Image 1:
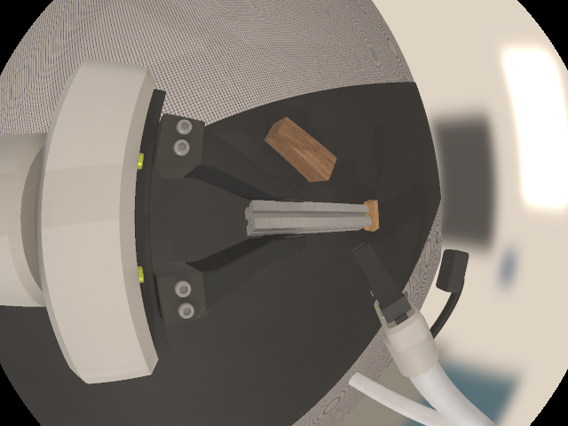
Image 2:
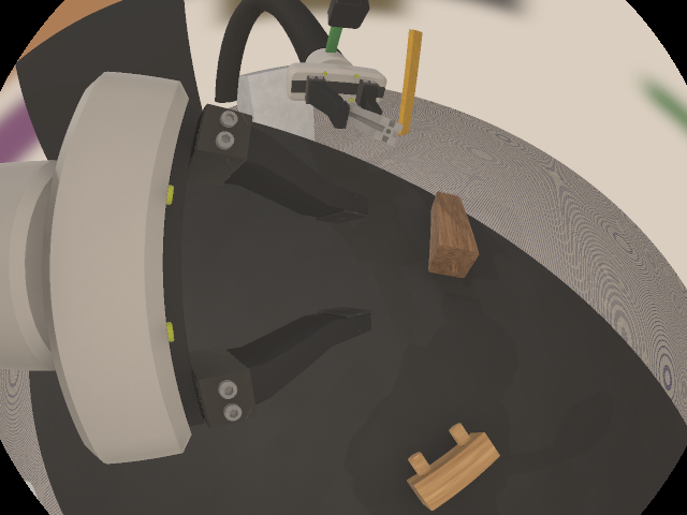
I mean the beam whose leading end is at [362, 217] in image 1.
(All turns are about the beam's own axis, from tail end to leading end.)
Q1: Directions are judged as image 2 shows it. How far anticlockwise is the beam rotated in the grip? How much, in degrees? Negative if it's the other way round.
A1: -17
